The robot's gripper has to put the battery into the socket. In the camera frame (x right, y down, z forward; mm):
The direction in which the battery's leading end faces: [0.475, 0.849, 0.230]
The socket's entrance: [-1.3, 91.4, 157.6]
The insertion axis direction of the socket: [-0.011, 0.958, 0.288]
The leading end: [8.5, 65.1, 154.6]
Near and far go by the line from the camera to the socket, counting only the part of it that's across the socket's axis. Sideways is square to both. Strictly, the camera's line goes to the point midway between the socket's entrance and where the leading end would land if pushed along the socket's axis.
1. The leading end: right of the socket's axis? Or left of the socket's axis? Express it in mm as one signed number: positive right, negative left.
9.3

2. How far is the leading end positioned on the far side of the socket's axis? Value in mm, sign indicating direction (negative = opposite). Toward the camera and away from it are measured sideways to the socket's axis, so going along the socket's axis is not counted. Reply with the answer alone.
5.0

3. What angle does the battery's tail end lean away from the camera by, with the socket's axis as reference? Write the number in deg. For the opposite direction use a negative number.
0

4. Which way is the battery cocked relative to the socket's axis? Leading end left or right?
Right
